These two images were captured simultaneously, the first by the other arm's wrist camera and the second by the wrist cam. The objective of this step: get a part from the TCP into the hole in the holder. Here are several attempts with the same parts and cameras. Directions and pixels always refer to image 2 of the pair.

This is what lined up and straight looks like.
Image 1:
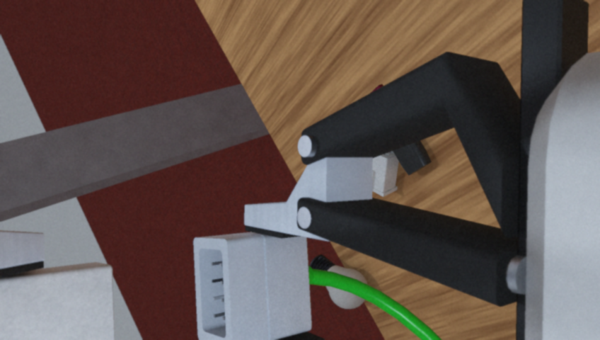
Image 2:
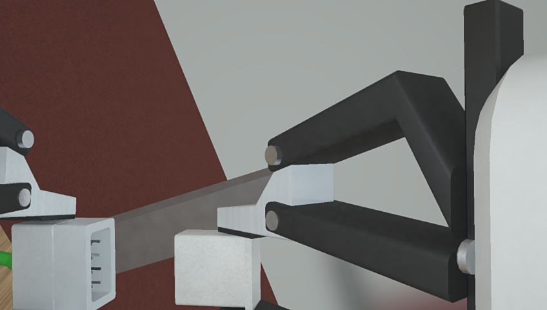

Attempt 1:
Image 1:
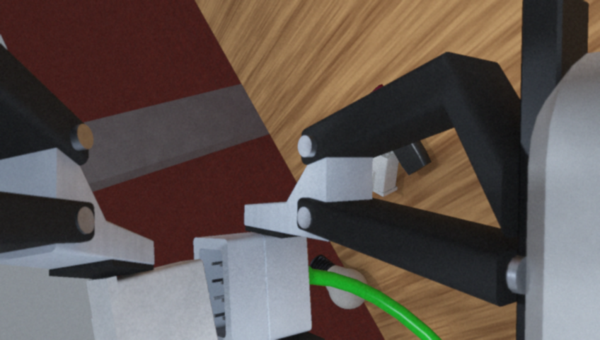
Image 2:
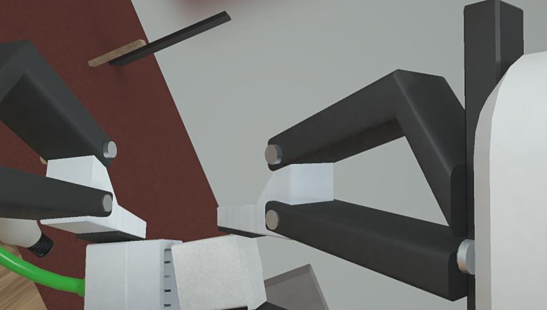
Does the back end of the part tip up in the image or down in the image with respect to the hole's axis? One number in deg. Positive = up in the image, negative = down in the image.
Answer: +5.2

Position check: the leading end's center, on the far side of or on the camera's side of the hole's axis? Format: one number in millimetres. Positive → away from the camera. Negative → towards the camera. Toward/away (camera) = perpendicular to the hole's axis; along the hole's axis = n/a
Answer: -0.8
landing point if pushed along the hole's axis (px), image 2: [171, 277]

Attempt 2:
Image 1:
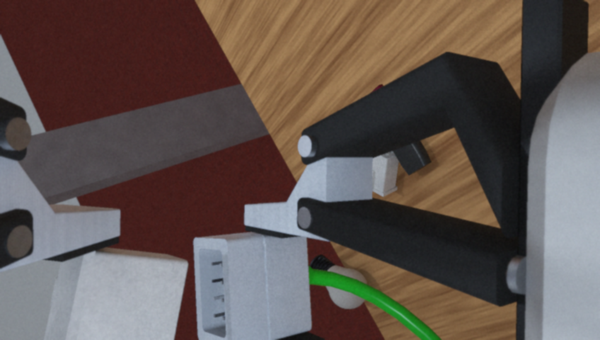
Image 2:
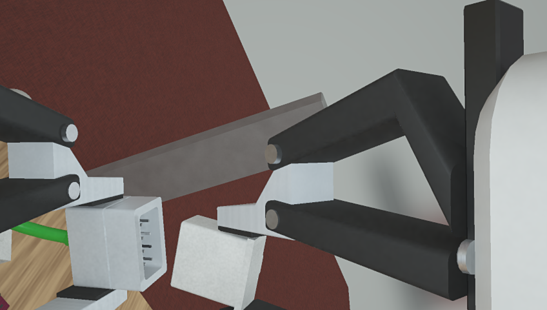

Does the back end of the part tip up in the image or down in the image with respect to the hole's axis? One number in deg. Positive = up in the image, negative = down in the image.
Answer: -12.6

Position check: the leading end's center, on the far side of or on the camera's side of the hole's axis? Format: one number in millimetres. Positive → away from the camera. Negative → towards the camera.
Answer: -3.6
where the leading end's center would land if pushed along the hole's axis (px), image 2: [145, 247]

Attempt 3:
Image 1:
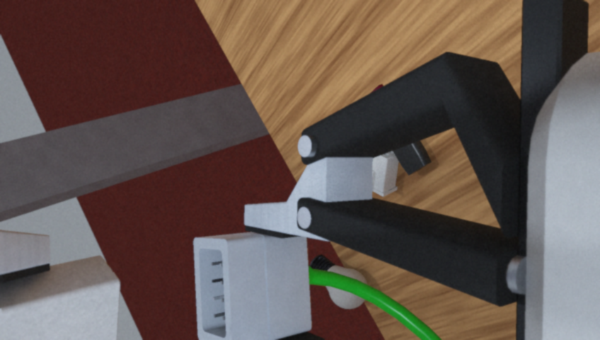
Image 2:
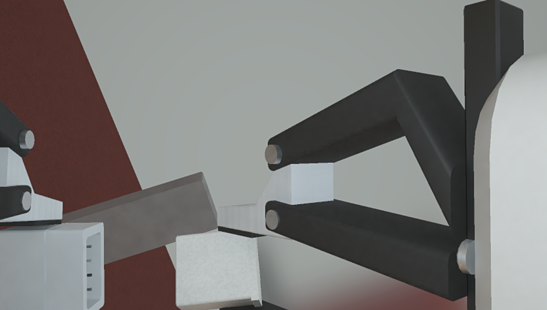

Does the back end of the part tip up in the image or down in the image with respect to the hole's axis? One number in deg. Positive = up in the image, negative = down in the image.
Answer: +5.4

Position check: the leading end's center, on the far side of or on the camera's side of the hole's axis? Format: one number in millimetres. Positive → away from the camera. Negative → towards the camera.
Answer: -2.4
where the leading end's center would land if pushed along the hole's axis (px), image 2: [90, 275]

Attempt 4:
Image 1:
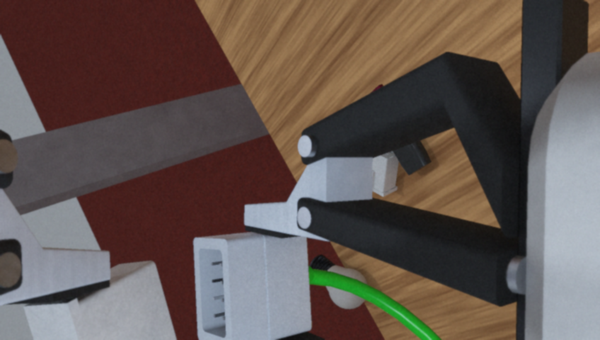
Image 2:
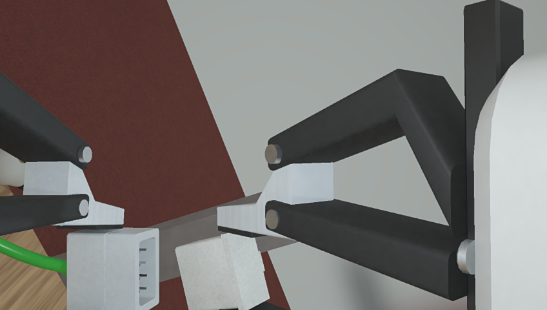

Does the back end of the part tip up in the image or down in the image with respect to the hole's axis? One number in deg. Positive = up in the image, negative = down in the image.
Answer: +7.5

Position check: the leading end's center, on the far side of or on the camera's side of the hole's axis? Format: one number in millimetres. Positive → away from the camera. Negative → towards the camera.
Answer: -3.9
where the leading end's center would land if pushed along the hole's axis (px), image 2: [141, 273]

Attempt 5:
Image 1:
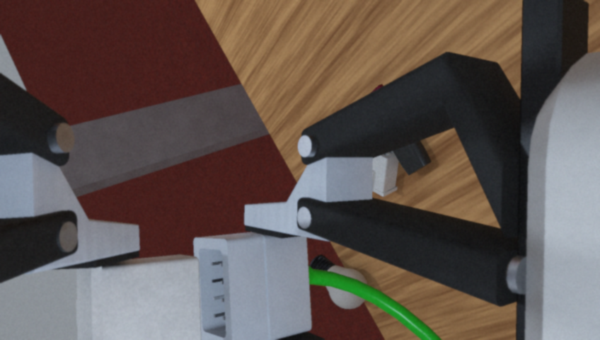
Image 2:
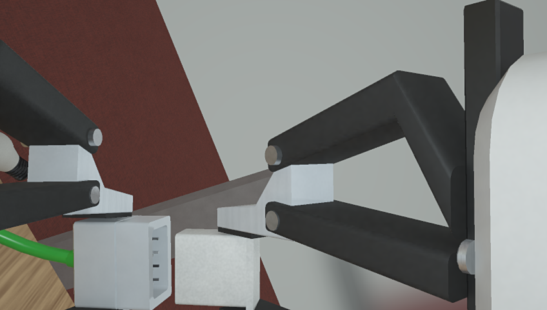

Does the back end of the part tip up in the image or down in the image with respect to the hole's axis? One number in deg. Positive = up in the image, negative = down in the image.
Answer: -0.4

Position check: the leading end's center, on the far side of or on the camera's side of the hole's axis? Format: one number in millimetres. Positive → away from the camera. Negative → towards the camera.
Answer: -4.9
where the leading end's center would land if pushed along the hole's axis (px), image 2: [153, 264]
